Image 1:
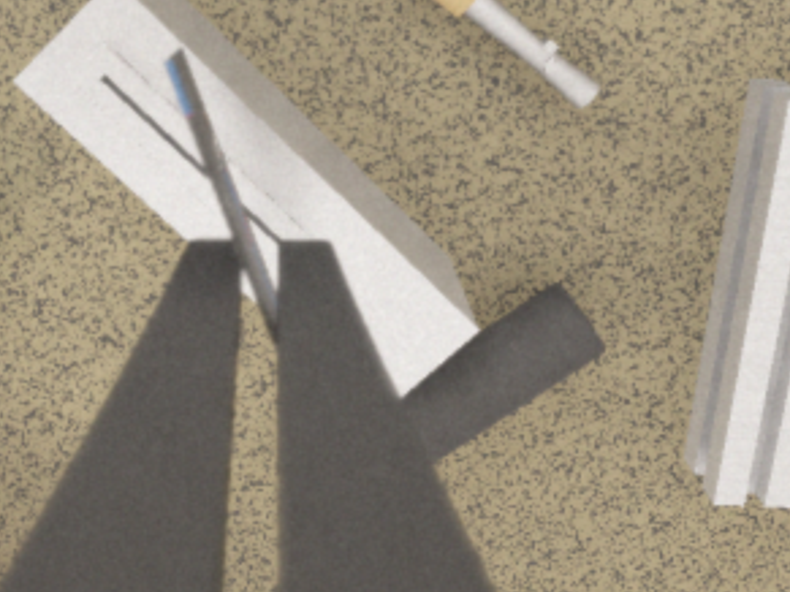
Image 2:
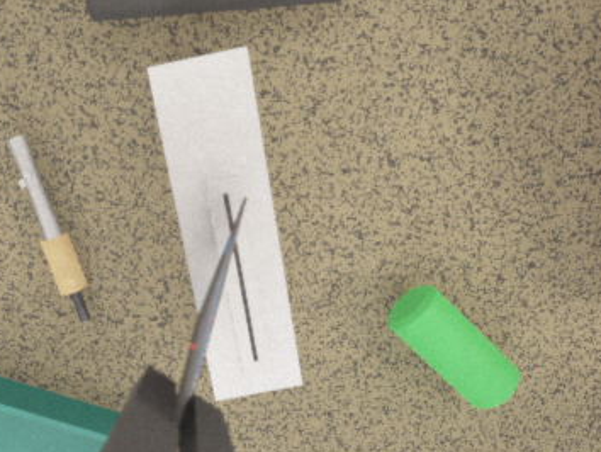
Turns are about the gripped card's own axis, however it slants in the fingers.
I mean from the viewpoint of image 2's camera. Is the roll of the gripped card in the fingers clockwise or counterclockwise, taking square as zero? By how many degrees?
21 degrees counterclockwise
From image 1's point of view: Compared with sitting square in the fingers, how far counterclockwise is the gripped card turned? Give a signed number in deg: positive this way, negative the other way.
21
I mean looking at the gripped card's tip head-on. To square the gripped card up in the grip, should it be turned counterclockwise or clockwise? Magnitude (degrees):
21 degrees counterclockwise
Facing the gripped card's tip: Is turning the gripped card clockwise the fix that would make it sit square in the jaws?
no
